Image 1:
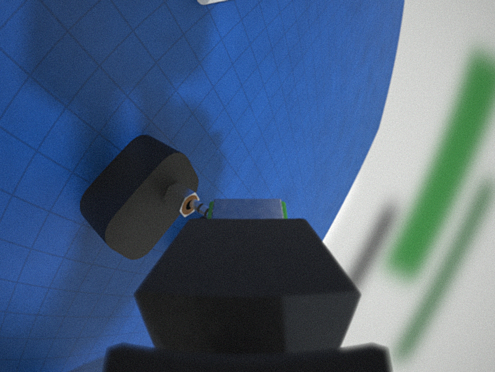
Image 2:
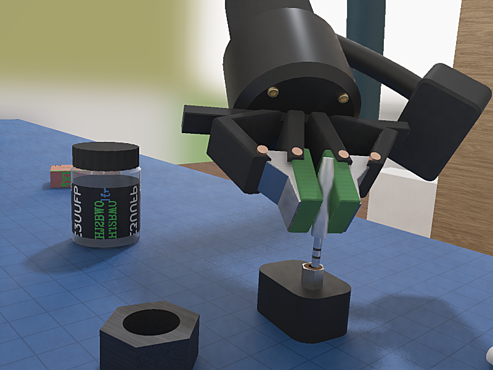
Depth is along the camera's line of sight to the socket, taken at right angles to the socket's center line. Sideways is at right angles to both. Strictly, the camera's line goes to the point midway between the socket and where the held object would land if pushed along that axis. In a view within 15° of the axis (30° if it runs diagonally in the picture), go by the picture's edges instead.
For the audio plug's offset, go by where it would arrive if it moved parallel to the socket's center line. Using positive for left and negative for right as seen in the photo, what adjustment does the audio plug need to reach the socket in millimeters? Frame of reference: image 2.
+0.8 mm

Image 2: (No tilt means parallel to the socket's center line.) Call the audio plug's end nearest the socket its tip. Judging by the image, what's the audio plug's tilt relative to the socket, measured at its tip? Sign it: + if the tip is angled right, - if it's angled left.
-2°

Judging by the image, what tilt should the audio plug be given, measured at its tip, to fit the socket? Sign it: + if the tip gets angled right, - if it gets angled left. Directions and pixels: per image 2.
2°

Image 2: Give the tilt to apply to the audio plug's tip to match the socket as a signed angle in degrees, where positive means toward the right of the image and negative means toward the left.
+2°

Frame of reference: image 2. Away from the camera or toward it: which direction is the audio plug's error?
Toward the camera.

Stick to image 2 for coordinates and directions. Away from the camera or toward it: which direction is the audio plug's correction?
Away from the camera.

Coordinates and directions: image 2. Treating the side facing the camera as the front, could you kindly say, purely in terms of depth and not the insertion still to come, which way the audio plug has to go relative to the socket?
Toward the back
